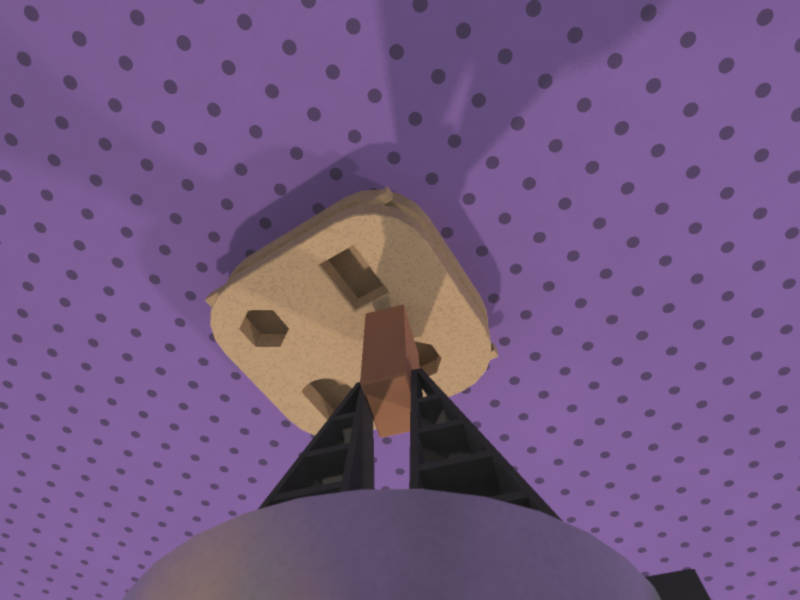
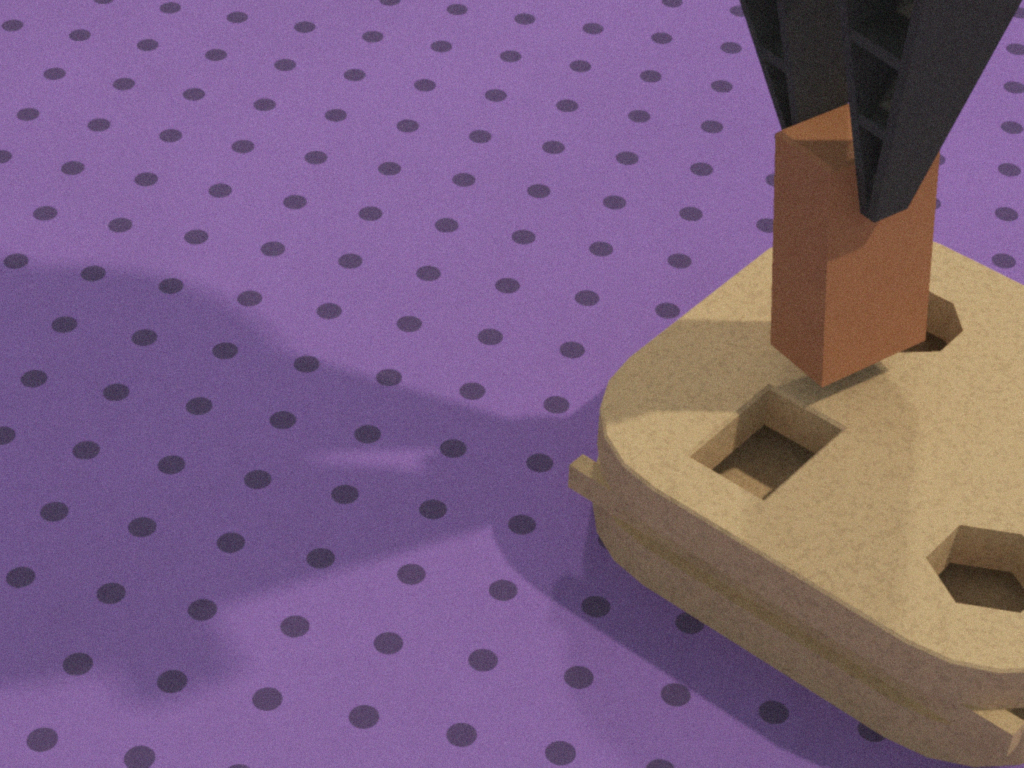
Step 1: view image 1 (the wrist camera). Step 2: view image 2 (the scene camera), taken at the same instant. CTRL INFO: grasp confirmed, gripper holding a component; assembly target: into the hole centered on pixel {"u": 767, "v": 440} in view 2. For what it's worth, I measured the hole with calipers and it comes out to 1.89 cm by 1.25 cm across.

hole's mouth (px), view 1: (354, 279)
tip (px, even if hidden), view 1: (392, 333)
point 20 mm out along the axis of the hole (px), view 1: (344, 315)
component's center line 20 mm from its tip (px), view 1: (392, 370)
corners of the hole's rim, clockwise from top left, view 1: (319, 265), (353, 245), (388, 293), (355, 310)
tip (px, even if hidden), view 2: (847, 345)
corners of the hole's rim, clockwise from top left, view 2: (689, 454), (769, 386), (842, 427), (763, 497)
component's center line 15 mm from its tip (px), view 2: (851, 259)
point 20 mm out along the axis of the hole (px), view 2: (783, 330)
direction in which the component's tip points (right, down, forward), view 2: [0.06, 0.78, 0.63]
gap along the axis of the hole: 4.1 mm
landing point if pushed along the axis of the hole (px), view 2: (843, 366)
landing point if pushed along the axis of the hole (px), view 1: (393, 325)

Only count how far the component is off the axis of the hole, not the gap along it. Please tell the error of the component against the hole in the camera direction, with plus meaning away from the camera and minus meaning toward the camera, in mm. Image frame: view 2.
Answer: +18.2 mm

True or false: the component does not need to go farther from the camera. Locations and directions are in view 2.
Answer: True

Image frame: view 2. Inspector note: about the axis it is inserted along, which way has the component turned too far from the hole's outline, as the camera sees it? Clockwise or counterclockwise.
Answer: clockwise

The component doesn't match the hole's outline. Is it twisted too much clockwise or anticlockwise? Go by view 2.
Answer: clockwise

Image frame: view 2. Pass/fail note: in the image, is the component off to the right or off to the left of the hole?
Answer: Off to the right

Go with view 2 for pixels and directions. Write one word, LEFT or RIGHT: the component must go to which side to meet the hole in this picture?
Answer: LEFT

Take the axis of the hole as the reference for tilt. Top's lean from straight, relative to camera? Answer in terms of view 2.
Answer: 2° away from the camera.

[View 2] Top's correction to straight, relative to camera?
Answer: 2° toward the camera.

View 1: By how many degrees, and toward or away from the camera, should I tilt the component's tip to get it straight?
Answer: 5 degrees, toward the camera.
